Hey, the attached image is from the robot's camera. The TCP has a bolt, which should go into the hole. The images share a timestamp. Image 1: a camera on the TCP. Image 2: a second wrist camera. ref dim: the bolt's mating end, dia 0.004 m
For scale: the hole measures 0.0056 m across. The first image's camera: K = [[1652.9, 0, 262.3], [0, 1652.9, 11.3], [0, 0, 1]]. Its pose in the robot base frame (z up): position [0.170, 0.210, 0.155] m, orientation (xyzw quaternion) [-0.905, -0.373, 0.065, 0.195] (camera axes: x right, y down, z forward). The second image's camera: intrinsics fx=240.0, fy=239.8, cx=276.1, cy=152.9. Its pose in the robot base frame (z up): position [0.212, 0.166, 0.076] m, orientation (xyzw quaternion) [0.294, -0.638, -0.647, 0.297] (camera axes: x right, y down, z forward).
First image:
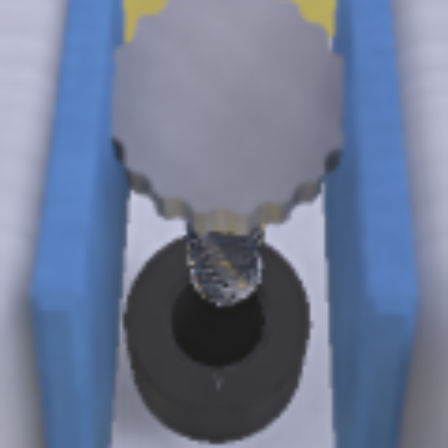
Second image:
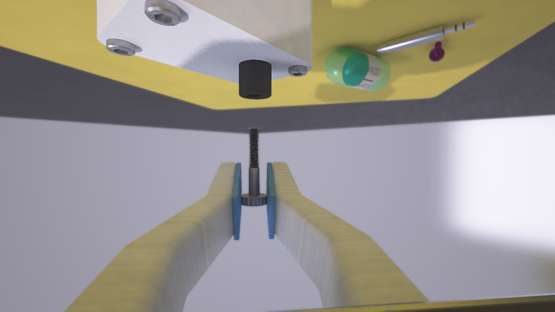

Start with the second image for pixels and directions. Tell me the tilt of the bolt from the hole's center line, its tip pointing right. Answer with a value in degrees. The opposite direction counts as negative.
0
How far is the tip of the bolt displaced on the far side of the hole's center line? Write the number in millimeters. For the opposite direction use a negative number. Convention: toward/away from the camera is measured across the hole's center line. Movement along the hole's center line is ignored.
0.1
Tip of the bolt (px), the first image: (225, 269)
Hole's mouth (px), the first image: (217, 318)
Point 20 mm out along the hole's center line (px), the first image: (218, 222)
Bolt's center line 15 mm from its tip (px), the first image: (226, 182)
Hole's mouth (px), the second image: (255, 96)
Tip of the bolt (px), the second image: (254, 128)
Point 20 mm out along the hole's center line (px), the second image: (255, 154)
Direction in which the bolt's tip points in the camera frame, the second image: [0.00, -1.00, -0.01]
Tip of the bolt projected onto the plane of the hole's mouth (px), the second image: (254, 96)
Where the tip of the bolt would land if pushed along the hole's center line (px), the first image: (224, 316)
